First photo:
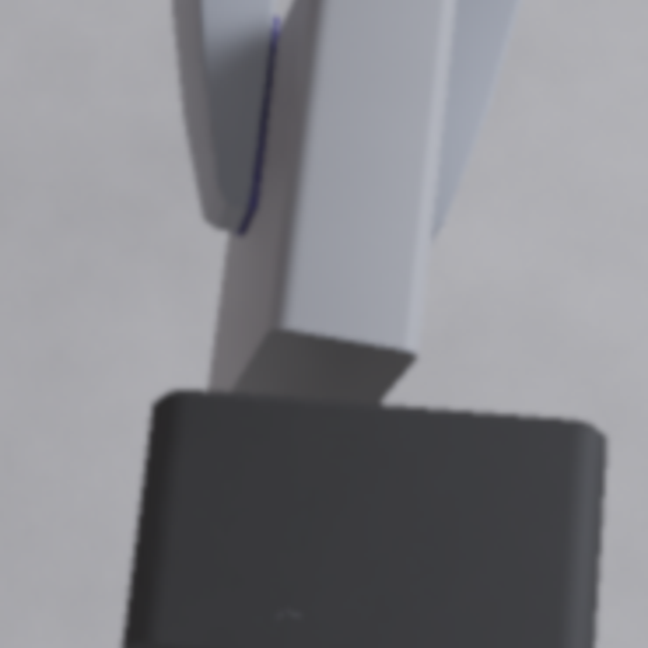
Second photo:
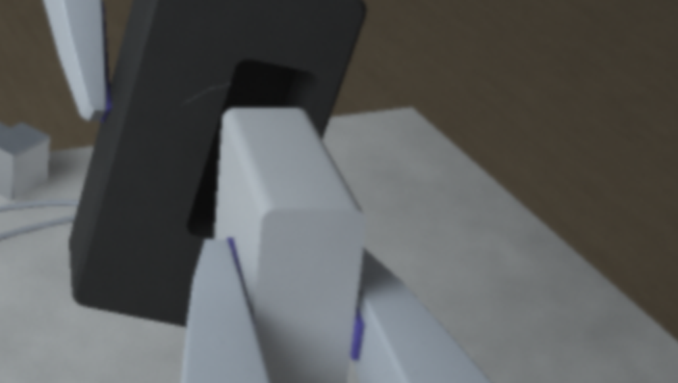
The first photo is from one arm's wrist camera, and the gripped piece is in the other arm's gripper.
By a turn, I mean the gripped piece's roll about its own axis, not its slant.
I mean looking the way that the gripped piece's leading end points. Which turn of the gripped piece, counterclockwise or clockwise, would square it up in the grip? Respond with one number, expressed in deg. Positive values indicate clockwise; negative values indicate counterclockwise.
0
